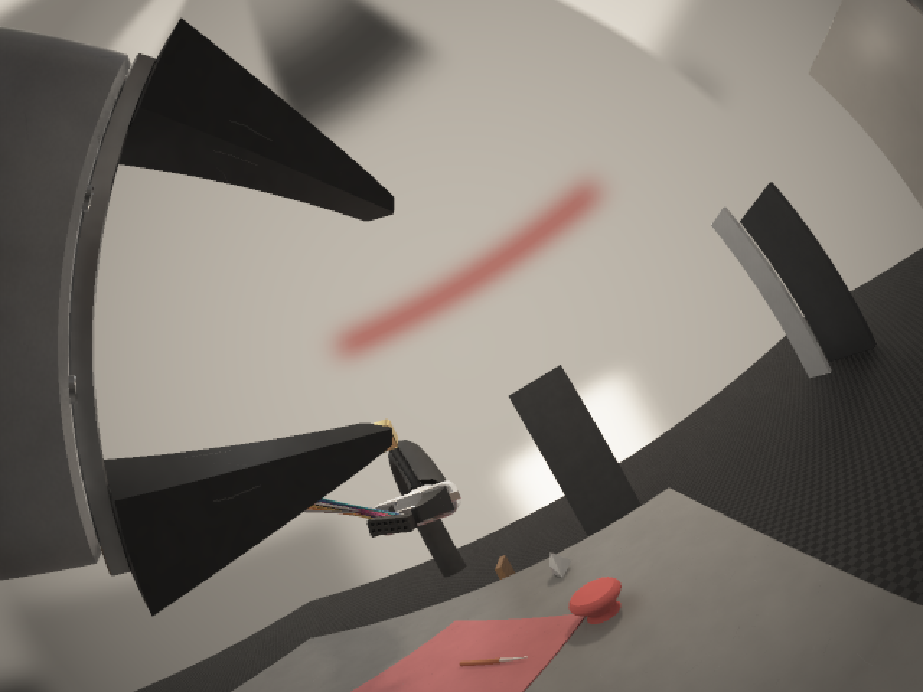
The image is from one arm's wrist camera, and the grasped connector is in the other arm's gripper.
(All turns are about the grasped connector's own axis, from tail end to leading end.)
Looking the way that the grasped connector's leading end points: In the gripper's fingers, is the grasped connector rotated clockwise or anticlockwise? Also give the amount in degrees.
anticlockwise, 11°
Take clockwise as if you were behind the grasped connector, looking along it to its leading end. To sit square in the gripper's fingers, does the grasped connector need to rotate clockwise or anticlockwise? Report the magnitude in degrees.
clockwise, 11°
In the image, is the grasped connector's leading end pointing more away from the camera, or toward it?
toward
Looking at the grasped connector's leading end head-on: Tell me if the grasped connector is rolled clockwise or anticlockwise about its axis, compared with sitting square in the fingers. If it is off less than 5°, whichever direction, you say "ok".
clockwise
